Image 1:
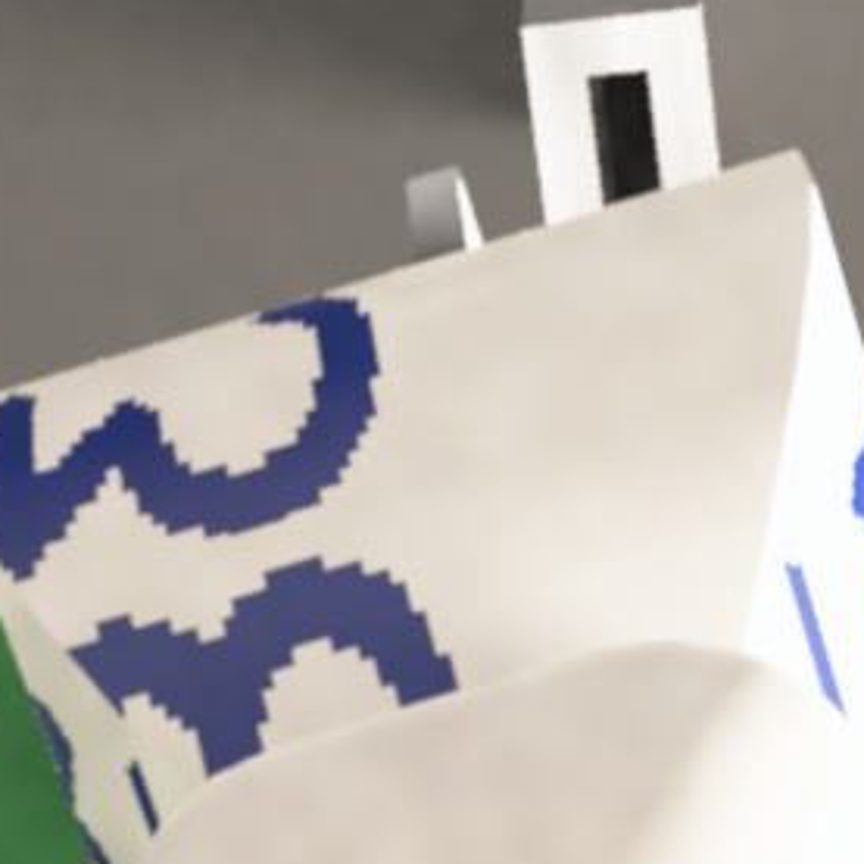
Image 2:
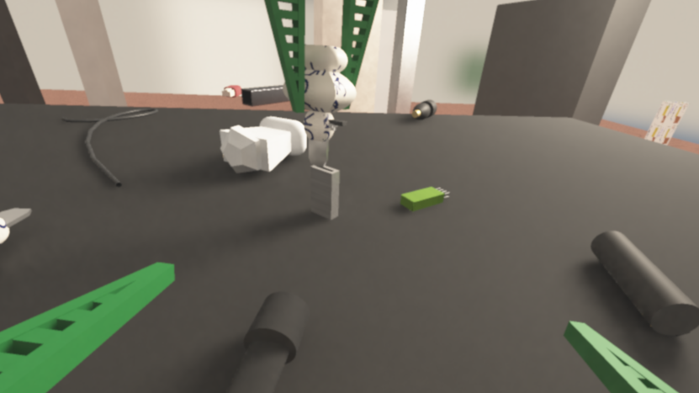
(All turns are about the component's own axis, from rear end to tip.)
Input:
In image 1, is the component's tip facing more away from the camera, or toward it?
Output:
Away

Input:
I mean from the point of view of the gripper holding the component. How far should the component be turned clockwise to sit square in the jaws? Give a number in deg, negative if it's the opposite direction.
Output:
+25

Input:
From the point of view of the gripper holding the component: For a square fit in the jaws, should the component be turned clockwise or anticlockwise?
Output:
Clockwise

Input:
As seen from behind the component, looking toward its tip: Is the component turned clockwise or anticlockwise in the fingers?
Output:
Anticlockwise

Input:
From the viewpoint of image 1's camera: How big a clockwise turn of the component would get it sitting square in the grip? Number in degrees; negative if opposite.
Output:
+25
